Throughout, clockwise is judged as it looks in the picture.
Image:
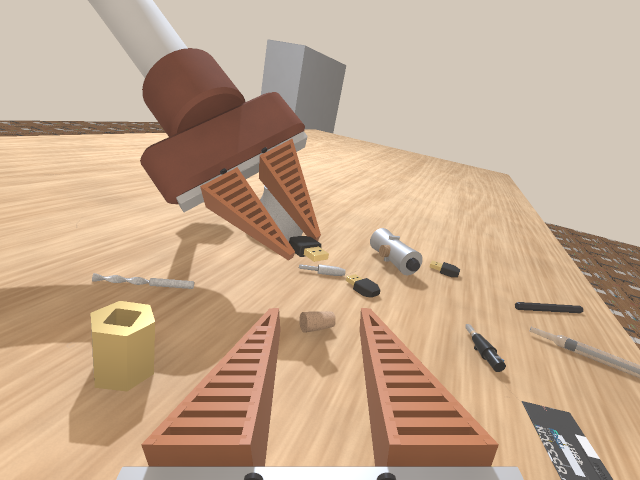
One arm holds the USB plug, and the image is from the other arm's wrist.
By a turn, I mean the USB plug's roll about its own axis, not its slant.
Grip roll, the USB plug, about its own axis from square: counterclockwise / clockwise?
Clockwise
